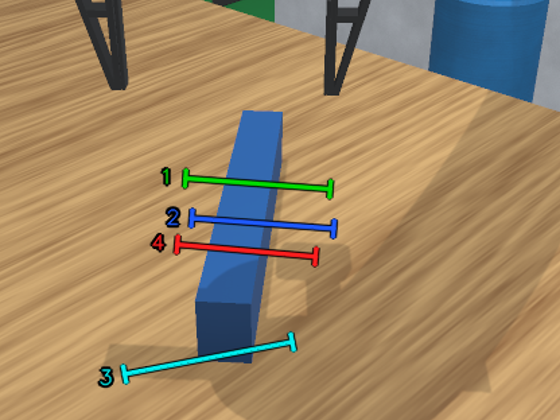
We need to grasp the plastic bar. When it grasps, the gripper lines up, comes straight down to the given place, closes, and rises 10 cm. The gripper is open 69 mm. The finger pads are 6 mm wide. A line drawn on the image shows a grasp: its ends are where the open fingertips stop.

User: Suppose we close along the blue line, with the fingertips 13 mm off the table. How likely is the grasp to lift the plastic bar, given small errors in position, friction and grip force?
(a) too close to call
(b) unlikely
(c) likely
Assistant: c
